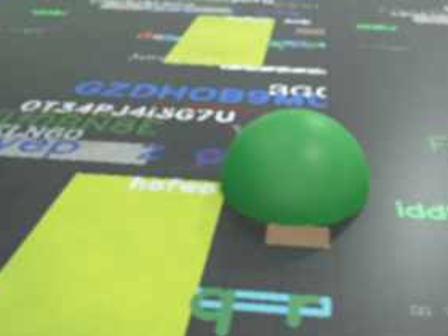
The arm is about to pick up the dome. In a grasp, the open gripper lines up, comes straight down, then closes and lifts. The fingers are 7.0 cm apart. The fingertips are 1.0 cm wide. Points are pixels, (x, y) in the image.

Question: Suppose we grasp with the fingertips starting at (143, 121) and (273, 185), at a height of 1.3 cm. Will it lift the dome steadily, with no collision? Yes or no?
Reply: No
